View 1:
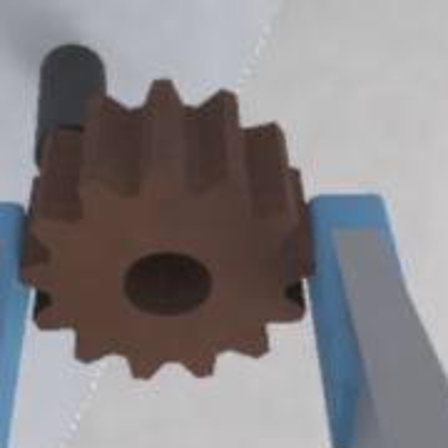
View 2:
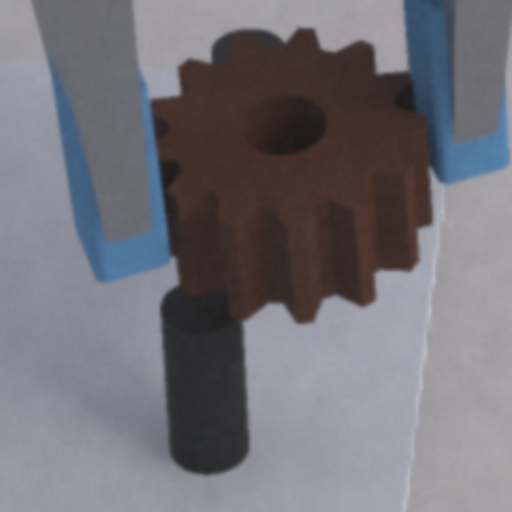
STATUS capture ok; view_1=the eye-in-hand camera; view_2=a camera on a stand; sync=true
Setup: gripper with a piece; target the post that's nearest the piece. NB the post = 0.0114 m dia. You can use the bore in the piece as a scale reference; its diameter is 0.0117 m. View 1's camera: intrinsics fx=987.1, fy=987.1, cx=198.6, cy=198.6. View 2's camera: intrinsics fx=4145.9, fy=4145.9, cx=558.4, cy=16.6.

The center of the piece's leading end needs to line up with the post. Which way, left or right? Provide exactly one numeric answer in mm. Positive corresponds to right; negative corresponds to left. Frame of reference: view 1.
-14
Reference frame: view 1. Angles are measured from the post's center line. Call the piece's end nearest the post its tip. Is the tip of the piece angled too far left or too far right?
Too far right
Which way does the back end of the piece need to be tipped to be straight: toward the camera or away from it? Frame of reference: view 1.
The back end needs to be tipped toward the camera.
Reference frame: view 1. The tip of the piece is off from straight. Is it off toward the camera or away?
toward
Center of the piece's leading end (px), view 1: [167, 191]
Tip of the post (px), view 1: [71, 156]
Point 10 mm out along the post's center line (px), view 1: [70, 194]
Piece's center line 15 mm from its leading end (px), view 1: [167, 264]
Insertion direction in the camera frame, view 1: [-0.09, -0.58, 0.81]
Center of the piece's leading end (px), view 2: [294, 222]
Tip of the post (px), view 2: [201, 306]
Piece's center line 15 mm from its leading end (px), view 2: [285, 145]
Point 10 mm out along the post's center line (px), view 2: [198, 251]
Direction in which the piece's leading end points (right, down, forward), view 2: [0.03, 0.73, 0.68]
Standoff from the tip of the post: 11 mm
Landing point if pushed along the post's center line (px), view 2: [296, 283]
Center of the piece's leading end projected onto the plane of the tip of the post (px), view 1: [162, 150]
